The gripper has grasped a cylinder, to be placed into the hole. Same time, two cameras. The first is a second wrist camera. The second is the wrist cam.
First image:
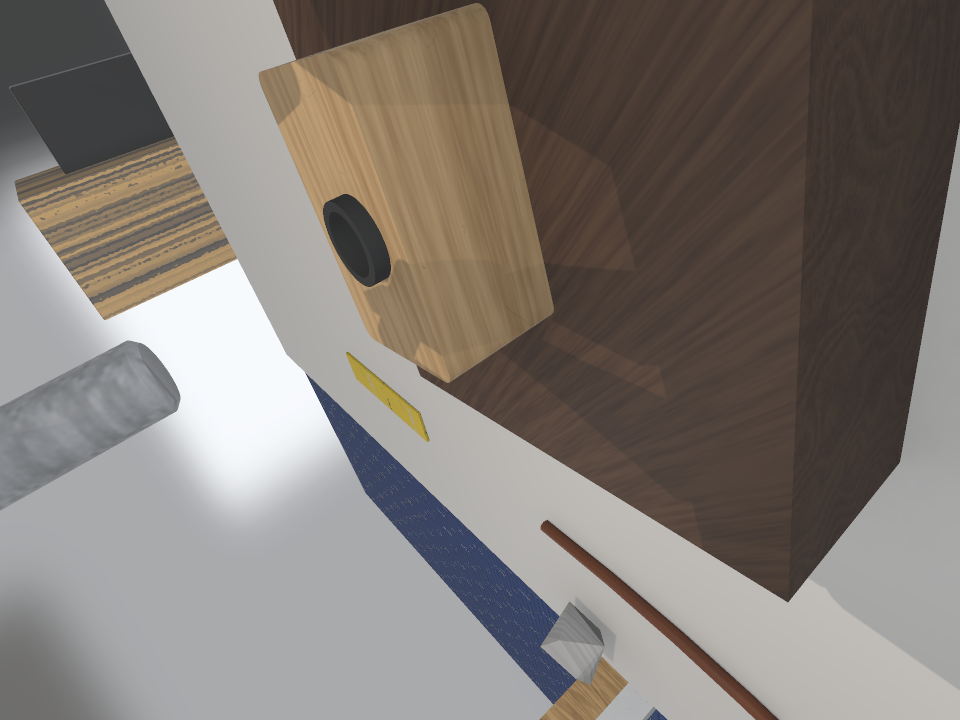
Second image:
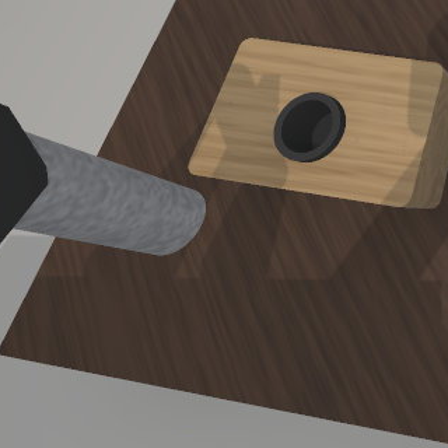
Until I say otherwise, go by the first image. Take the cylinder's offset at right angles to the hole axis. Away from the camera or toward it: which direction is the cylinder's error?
Toward the camera.

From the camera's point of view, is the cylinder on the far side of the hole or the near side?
The near side

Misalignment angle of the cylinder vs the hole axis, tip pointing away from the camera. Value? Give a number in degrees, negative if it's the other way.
-10.0

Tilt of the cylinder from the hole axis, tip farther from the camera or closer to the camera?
Closer

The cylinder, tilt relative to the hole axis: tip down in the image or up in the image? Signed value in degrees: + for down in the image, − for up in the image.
-1.3
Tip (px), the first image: (159, 372)
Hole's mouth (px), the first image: (348, 245)
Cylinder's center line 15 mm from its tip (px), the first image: (39, 437)
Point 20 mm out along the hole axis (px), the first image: (247, 295)
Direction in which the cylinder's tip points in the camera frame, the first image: [0.83, -0.51, 0.24]
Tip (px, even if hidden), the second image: (178, 222)
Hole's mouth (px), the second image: (307, 125)
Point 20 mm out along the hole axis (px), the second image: (263, 111)
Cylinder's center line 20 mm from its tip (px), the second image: (85, 197)
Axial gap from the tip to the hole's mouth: 36.9 mm
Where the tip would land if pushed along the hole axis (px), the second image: (286, 221)
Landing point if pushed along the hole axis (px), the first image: (400, 247)
